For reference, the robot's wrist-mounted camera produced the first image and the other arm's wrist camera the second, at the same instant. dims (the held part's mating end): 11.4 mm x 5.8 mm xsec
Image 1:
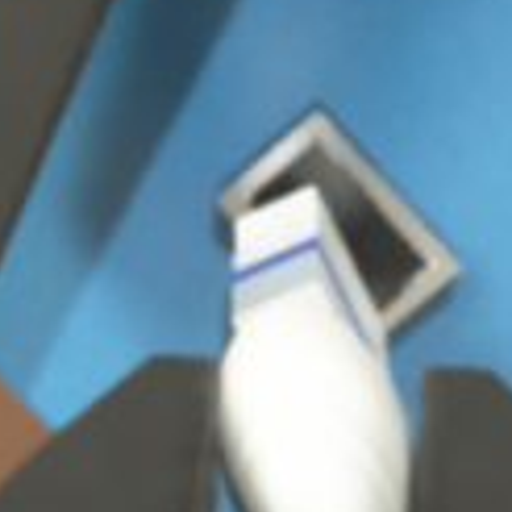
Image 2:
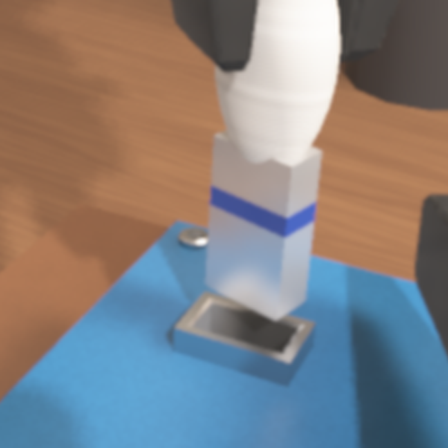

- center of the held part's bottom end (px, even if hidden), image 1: (311, 272)
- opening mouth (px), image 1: (339, 234)
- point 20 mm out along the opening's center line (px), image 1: (345, 328)
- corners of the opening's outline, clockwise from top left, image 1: (247, 202), (316, 142), (430, 266), (361, 323)
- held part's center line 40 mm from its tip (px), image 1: (317, 500)
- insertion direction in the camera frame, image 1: [0.04, -0.36, 0.93]
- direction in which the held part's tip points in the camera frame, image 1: [0.04, -0.36, 0.93]
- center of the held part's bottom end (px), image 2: (254, 294)
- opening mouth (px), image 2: (245, 325)
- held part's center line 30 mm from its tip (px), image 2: (273, 73)
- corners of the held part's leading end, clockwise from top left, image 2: (207, 286), (234, 270), (302, 303), (275, 320)
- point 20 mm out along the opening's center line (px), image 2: (256, 184)
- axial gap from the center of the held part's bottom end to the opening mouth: 3.0 mm
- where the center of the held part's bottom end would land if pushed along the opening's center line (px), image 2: (252, 314)
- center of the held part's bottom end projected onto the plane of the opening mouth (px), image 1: (311, 259)
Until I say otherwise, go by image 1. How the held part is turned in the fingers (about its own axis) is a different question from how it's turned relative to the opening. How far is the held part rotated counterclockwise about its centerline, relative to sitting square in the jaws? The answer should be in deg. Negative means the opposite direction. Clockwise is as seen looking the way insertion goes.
27
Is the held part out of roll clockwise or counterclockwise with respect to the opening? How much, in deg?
clockwise, 17°
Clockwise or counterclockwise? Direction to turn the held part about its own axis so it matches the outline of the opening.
counterclockwise
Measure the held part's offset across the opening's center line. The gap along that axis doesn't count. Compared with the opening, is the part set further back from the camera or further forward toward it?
Further back
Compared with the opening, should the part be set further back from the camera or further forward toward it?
Further forward
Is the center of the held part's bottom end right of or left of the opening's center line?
left
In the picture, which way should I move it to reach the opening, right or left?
right
